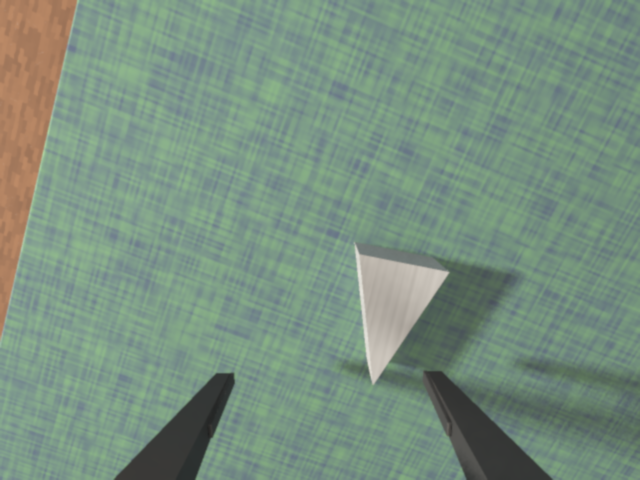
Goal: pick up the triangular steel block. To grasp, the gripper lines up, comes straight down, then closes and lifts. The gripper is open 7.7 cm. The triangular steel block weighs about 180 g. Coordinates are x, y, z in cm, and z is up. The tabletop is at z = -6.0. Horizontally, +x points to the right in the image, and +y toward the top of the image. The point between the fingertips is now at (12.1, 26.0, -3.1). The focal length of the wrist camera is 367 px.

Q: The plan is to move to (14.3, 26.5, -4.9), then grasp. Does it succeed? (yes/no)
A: yes

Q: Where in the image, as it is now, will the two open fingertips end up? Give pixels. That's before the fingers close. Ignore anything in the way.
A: (291, 346) and (461, 344)
